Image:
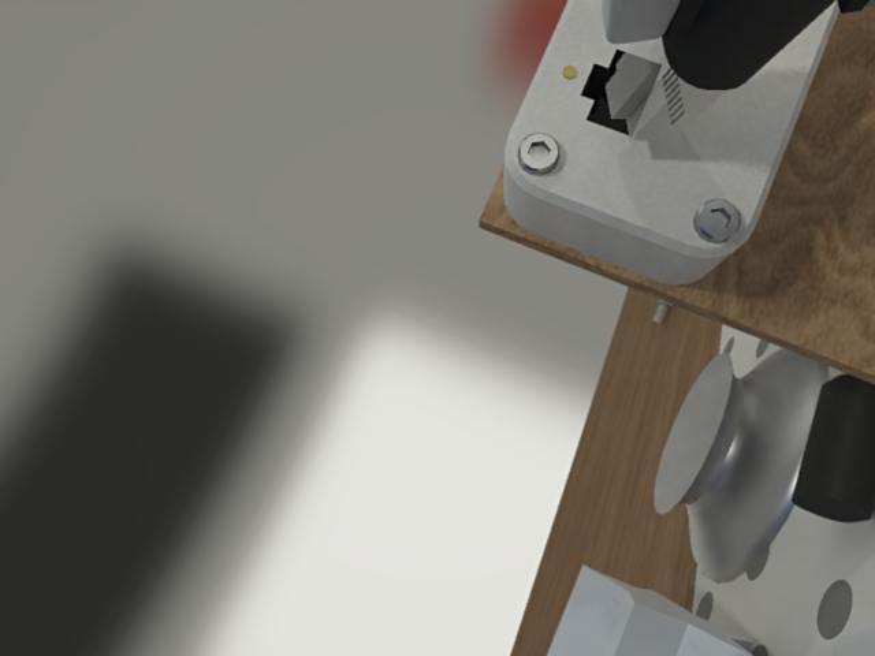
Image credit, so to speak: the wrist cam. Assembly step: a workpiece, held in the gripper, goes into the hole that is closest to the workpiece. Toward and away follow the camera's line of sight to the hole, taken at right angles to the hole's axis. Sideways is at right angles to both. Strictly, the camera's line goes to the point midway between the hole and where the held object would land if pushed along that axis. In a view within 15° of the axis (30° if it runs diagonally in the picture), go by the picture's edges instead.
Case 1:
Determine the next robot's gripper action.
Tilt the workpiece's tail end 13° left and 9° towards the camera, pivoting on its tip. Twist it 30° clockwise, as seen from its tail end. Move the workpiece 3.1 mm left and 2.7 mm away from the camera. Then slide it straight in.
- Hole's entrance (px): (624, 92)
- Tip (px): (643, 102)
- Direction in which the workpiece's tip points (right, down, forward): [-0.19, 0.22, 0.96]
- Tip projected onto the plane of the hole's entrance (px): (638, 115)
